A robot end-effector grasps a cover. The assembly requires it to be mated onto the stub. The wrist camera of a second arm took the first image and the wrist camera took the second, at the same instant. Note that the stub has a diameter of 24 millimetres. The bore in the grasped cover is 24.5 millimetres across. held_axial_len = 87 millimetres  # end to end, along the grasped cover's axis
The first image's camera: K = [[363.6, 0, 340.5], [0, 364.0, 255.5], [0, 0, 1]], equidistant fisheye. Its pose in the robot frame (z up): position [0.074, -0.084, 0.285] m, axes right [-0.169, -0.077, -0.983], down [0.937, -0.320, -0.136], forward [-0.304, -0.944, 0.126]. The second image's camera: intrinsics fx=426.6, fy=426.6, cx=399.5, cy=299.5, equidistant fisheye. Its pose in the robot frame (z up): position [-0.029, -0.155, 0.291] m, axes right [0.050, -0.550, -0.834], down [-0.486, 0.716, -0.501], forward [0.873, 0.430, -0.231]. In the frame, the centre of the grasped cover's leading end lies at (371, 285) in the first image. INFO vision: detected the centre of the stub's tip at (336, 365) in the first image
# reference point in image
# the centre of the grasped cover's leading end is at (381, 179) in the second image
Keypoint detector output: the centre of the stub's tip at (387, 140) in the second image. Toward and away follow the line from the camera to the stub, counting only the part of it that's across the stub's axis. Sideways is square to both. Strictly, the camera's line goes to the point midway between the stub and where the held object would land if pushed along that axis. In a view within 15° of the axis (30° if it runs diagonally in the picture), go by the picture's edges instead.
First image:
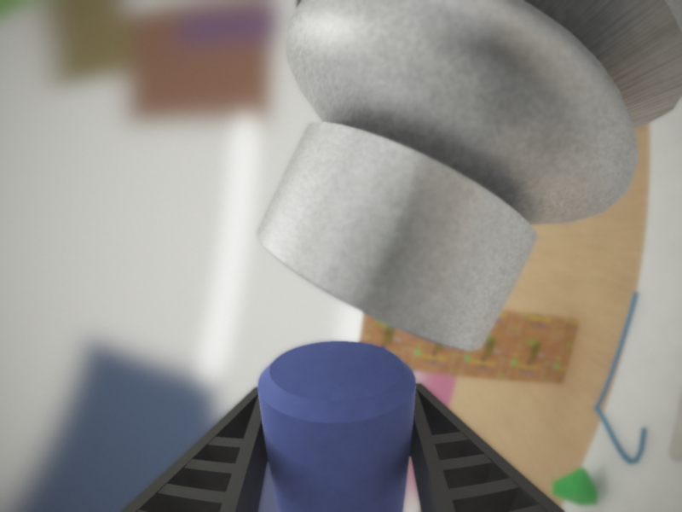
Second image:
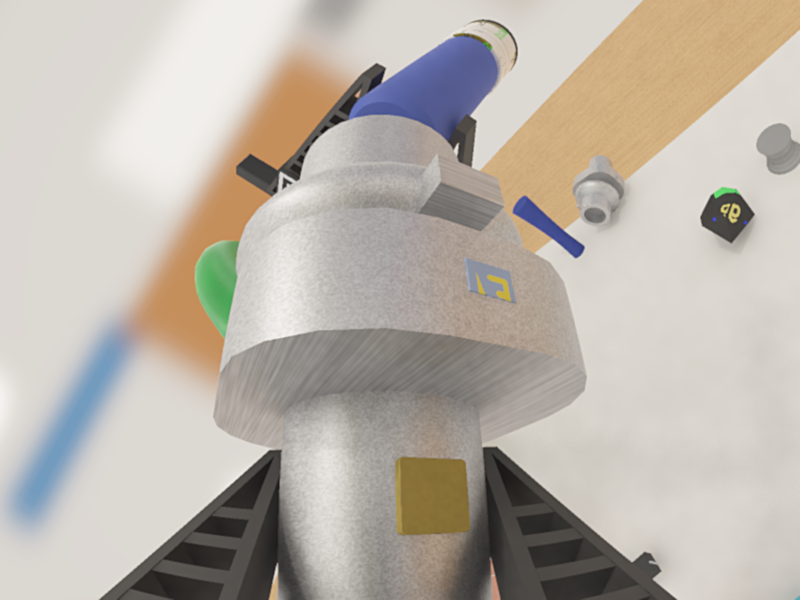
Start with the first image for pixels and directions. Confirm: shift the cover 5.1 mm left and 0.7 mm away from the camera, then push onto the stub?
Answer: Not yet. Tilt the cover's rear end 27° left and 3° toward the camera, pivoting on its leading end. Then make that move, and slide it straight on.
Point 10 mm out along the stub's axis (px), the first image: (334, 302)
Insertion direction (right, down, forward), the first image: [0.02, 0.99, 0.17]
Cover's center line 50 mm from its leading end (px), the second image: (381, 407)
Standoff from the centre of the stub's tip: 12.6 mm
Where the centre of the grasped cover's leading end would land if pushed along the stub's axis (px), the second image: (404, 153)
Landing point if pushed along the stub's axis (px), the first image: (370, 367)
